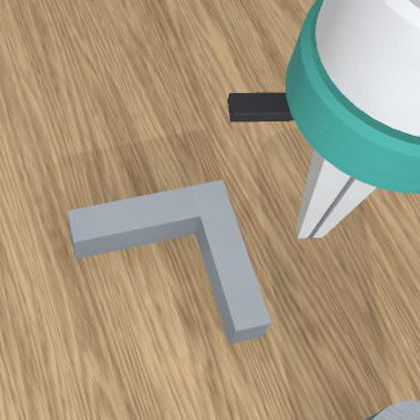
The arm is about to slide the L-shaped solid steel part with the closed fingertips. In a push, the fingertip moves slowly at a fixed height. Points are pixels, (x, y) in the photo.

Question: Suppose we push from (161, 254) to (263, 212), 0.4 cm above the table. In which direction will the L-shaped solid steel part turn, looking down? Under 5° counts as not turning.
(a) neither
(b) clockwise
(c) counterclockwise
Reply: a
